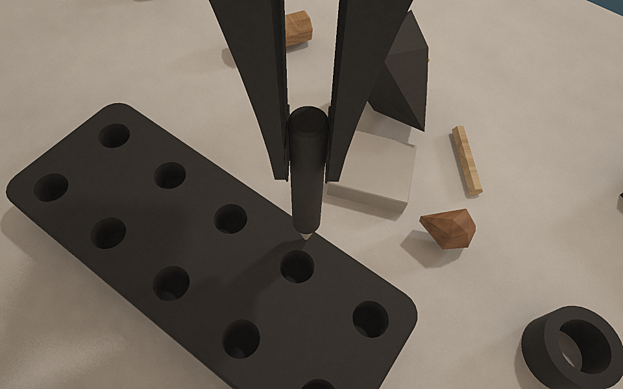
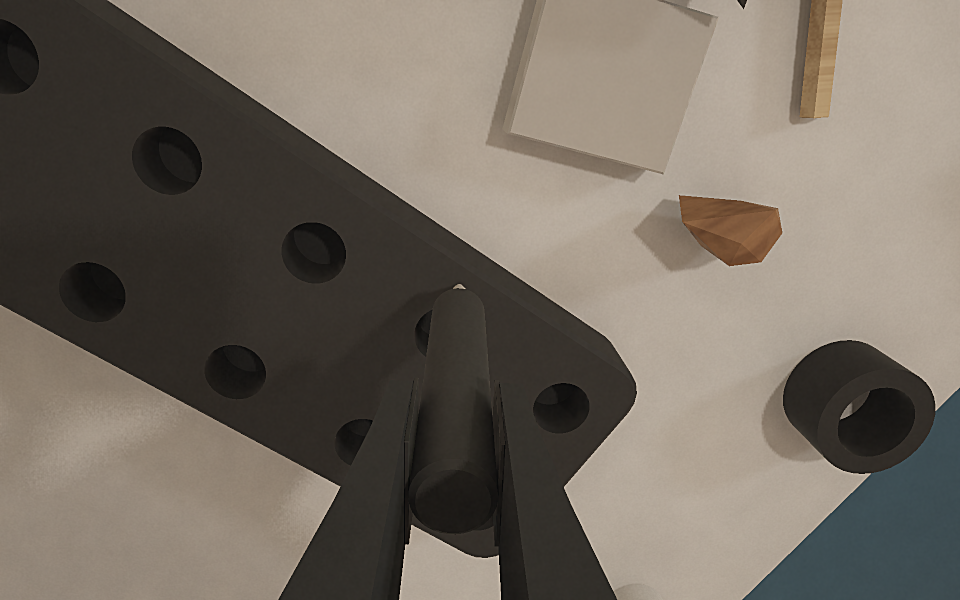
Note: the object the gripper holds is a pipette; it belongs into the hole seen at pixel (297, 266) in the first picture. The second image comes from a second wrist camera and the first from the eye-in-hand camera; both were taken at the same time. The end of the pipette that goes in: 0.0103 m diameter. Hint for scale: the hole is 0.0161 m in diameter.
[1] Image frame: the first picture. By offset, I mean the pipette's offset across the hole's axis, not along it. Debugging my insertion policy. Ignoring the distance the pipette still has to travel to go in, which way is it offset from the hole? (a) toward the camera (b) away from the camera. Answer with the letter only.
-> b

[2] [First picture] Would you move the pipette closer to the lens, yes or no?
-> Yes

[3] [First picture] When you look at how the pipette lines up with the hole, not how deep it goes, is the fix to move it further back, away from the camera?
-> No

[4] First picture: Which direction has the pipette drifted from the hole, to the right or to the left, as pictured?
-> It has drifted to the right.

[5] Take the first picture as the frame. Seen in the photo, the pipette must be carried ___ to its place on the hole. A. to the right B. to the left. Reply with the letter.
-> B

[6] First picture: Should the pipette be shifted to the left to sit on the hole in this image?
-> Yes

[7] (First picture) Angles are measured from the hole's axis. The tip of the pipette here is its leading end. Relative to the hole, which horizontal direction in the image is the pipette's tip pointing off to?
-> Right

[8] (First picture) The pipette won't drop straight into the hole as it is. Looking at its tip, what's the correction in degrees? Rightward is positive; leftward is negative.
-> -3°

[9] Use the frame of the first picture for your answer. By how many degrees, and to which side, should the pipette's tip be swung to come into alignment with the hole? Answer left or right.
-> 3 degrees, left
